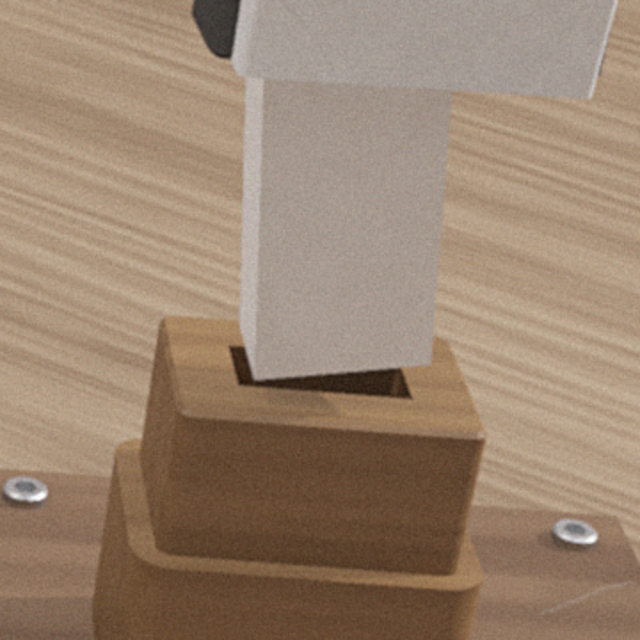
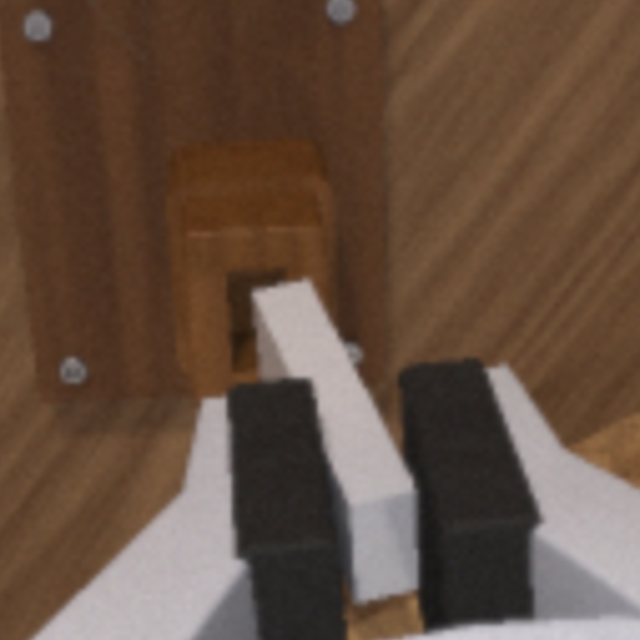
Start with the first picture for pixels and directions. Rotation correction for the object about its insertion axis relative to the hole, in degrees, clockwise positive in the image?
+4
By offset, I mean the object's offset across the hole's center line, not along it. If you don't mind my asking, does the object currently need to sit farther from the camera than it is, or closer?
farther
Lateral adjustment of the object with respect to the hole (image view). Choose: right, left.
Left
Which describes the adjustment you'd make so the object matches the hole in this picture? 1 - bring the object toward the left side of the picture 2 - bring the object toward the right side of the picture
1
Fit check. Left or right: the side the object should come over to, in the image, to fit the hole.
Left
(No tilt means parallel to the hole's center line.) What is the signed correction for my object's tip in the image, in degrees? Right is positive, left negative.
-6°
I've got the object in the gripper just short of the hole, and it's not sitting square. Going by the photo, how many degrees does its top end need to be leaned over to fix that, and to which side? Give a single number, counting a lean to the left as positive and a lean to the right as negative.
-6°
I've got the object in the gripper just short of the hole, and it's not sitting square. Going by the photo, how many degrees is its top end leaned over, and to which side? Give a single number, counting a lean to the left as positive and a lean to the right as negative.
6°
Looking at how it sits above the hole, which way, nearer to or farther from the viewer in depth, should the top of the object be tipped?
Away from the viewer
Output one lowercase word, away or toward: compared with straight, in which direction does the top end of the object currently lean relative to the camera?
toward
